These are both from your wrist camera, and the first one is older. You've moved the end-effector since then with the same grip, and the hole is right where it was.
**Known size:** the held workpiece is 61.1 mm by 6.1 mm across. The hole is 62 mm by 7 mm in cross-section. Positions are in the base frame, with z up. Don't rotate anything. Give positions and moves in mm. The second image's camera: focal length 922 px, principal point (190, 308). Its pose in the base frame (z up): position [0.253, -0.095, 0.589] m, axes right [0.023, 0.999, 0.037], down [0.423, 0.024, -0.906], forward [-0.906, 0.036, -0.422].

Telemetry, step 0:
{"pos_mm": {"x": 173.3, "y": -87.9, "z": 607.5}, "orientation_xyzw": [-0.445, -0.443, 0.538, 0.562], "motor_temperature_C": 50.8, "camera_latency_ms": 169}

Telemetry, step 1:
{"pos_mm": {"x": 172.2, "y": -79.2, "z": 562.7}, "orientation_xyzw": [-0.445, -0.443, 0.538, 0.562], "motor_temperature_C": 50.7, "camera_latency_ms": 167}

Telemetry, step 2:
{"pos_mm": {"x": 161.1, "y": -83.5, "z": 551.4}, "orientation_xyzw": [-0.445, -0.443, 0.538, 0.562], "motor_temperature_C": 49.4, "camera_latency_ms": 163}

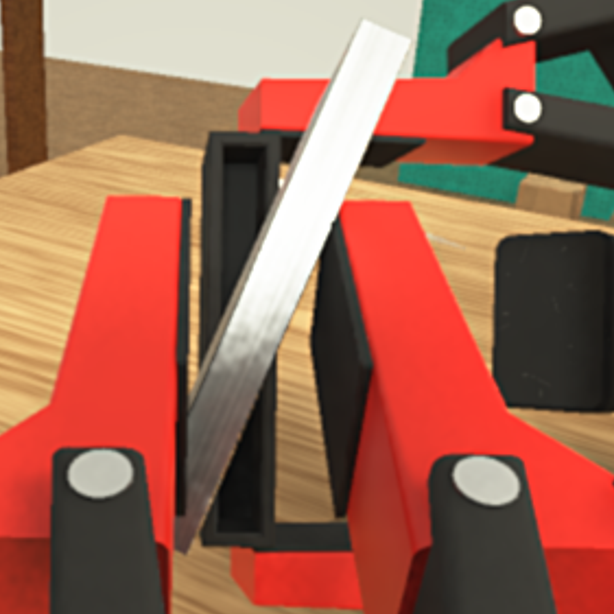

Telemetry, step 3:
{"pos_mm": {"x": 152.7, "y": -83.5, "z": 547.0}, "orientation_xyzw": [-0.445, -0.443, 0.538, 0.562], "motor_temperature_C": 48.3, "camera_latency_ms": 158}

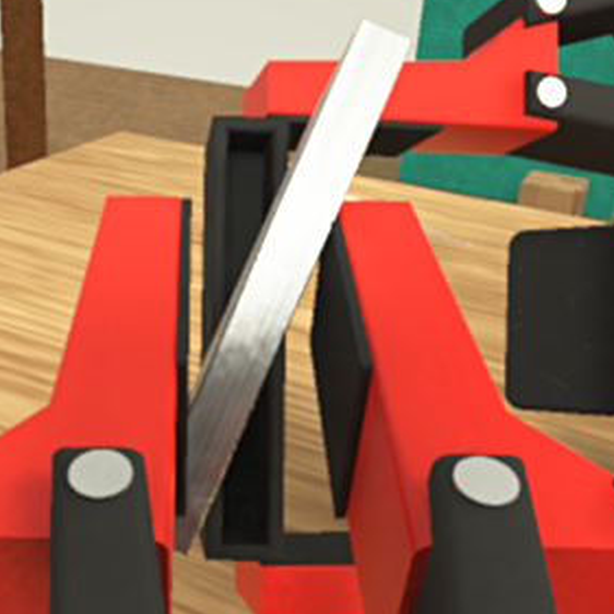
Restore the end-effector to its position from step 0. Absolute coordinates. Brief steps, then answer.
Now at {"x": 152.7, "y": -83.5, "z": 547.0}
Move by {"x": 20.6, "y": -4.4, "z": 60.5}
x: 152.7 + 20.6 = 173.3
y: -83.5 - 4.4 = -87.9
z: 547.0 + 60.5 = 607.5
Answer: {"x": 173.3, "y": -87.9, "z": 607.5}
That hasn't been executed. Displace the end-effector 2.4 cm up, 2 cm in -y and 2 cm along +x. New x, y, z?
{"x": 172.7, "y": -103.5, "z": 571.0}
